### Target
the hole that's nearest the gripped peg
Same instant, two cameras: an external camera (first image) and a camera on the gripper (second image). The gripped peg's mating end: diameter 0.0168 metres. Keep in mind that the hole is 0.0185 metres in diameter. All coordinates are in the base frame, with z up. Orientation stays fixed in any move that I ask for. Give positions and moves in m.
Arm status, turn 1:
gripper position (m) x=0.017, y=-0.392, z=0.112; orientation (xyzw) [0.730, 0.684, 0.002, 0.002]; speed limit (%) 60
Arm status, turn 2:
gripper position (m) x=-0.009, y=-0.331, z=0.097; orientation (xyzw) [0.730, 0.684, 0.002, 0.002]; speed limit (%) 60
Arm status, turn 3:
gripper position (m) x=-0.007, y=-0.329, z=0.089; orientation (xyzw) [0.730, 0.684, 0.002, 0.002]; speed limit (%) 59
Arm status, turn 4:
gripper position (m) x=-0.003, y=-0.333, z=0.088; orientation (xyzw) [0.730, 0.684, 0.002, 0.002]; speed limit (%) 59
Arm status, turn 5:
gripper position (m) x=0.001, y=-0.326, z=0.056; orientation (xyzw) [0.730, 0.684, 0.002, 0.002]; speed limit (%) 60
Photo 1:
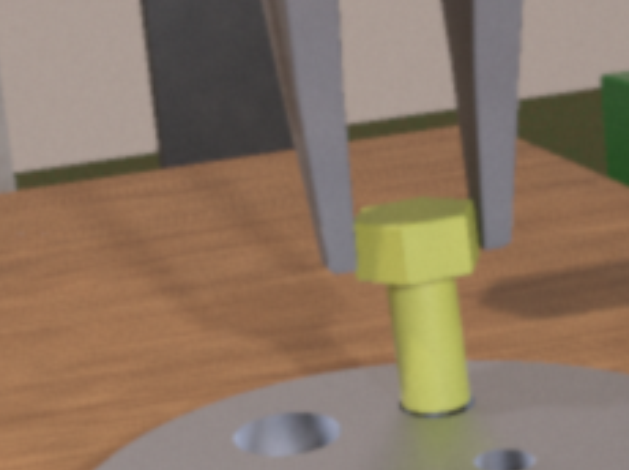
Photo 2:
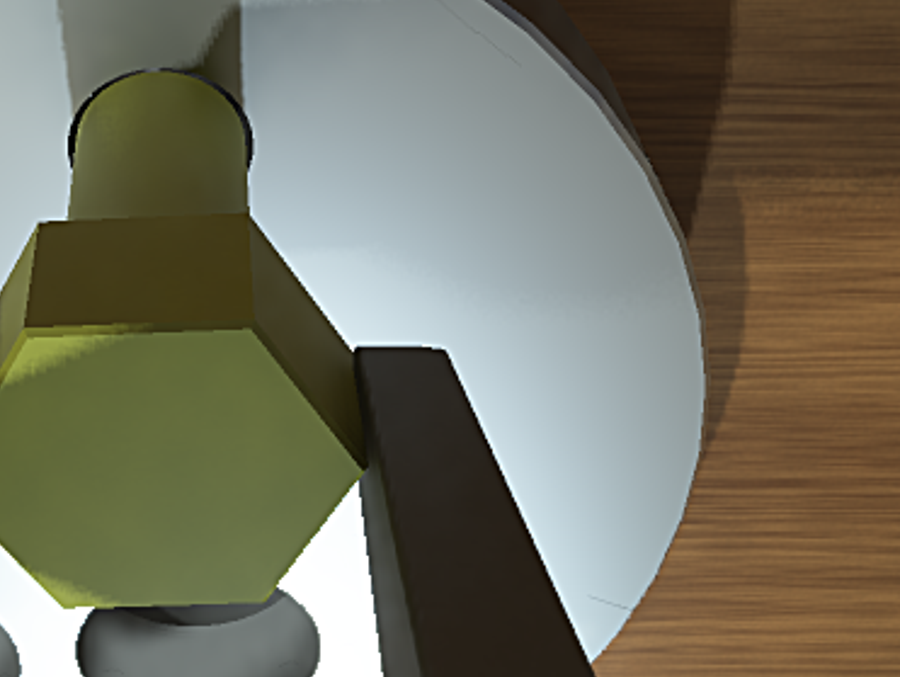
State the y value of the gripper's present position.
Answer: -0.326
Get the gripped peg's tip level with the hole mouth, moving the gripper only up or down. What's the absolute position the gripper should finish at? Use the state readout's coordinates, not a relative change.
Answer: x=0.001, y=-0.326, z=0.055
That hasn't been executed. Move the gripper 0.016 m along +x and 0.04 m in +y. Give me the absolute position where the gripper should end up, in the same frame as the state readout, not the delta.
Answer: x=0.017, y=-0.286, z=0.056
